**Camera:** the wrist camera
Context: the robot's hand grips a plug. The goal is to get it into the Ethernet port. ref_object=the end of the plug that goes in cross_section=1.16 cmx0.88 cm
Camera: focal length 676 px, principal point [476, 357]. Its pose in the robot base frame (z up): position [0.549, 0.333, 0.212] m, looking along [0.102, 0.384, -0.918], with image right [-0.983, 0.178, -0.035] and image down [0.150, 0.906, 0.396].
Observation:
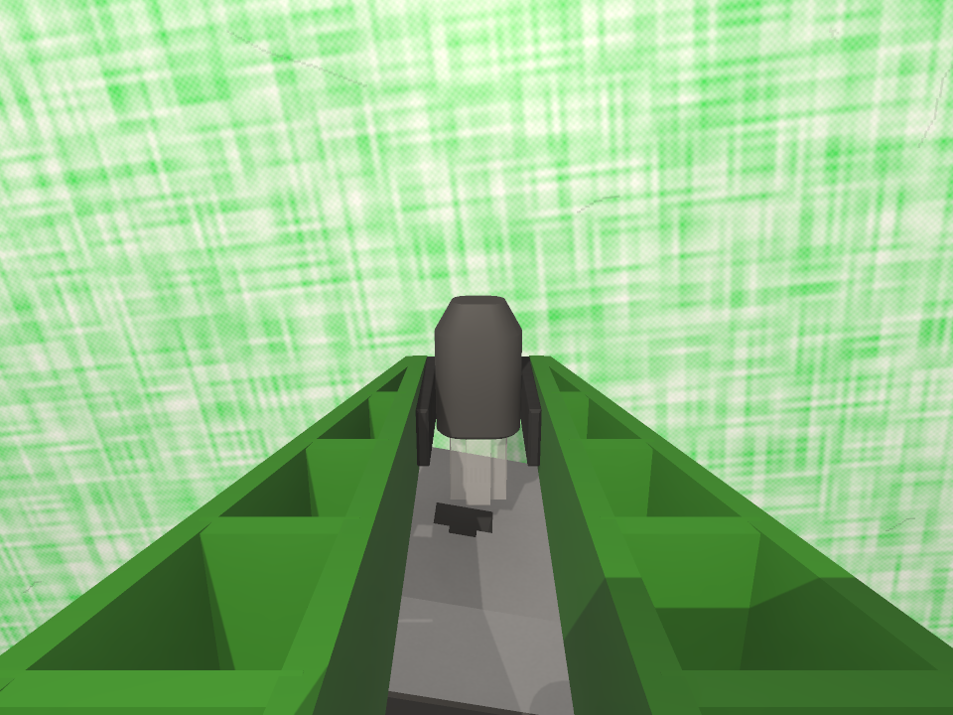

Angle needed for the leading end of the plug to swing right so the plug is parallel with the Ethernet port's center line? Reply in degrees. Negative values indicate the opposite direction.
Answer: -11
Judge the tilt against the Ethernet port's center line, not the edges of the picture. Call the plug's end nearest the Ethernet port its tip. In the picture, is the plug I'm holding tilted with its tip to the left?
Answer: No
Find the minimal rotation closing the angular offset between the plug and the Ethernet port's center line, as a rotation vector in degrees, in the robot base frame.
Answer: [-5, 2, -10]
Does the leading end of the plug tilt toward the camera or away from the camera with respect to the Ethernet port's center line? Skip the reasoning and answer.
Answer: Toward
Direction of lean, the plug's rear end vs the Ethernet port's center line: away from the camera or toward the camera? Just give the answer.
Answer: Away
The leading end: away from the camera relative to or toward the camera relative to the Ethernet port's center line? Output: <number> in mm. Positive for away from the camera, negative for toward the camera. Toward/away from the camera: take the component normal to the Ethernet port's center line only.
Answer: +4.0
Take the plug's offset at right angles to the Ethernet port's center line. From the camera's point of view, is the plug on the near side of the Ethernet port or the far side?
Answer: The far side.
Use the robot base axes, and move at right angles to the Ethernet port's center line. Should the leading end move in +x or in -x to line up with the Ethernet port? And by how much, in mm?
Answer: +x, 2.0 mm
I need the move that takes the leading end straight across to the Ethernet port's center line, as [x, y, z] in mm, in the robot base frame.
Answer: [2.0, -0.8, 3.9]
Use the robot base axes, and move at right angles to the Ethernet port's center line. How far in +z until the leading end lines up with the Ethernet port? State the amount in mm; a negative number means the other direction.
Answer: +3.9
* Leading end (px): [478, 492]
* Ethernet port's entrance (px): [463, 517]
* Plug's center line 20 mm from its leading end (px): [478, 405]
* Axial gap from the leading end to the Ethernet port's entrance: 4.1 mm
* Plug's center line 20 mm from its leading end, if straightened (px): [495, 410]
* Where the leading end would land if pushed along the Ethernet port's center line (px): [474, 508]
